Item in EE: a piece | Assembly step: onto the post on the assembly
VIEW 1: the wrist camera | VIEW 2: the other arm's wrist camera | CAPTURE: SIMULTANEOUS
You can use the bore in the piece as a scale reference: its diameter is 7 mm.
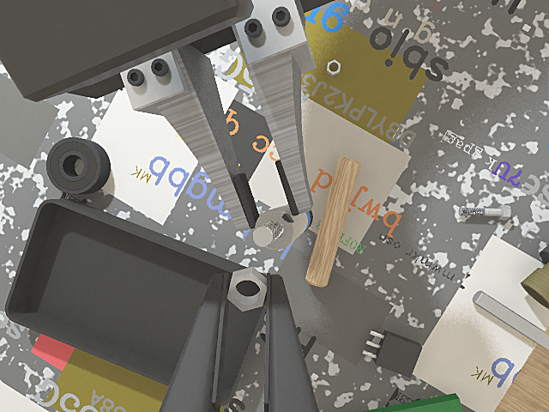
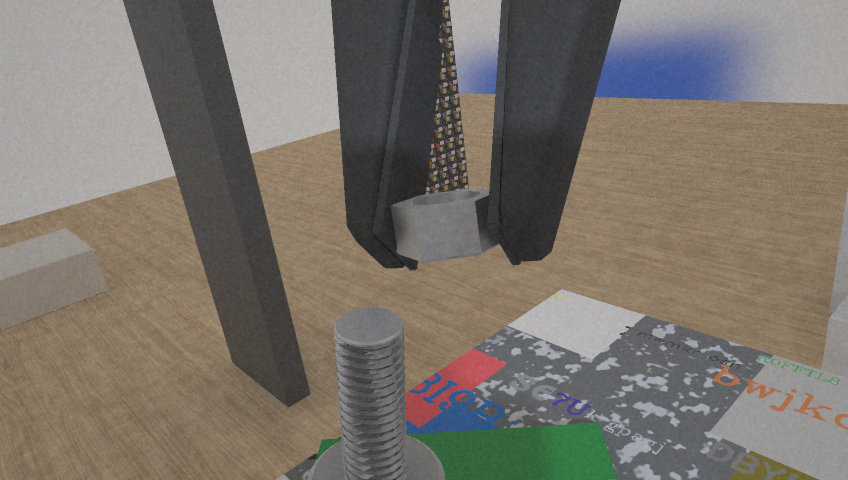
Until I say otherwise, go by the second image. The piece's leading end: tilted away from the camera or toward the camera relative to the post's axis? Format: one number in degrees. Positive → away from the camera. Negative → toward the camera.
-12

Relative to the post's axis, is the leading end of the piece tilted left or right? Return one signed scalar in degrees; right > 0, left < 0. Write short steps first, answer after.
Leading end at (452, 248)
10 mm back along its center line: (437, 147)
If it were straight, that would be at (453, 150)
The difference has a component of 14.6 px left
At about 10.58 px/mm, that's 14.6 / 10.58 = 1.4 mm
Its rear end leans asin(1.4 / 10) = 8° that way, so its leading end points right
So: +8

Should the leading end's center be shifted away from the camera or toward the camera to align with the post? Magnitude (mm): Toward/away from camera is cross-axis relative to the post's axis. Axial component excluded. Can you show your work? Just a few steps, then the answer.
The second image: leading end at (452, 248), post at (368, 323)
The first image: leading end at (248, 284), post at (262, 236)
Let g be the gap along the axis, d the offset away from the second image's camera, and s the offset to the right in the second image
s ≈ 7.6 mm
In the second image it looks 6.9 mm out along the axis: 0.85 g + 0.52 d - 0.05 s = 6.9
In the first image it looks 9.6 mm across the axis (down is positive): 0.98 d - 0.19 s = 9.6
Solving: g = 1.7 mm, d = 11.3 mm
So: Toward, 11.3 mm

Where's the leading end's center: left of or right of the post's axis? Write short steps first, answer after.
Leading end at (452, 248), post at (368, 323)
Gap along the axis ≈ 1.7 mm
Pushed straight on, it lands at (451, 263)
Its miss has a component of 83.1 px right
Scale that way ≈ 10.89 px/mm
Offset = 83.1 / 10.89 = 7.6 mm
So: Right
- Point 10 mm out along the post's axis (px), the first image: (253, 241)
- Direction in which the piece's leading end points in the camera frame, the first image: [0.00, -0.21, 0.98]
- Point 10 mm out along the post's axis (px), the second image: (363, 210)
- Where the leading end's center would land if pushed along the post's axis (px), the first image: (249, 283)

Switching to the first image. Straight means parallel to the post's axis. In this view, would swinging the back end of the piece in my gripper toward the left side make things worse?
No

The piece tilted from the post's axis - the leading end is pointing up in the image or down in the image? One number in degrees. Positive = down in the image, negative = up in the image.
-9

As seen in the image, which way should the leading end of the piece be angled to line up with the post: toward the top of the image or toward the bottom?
bottom
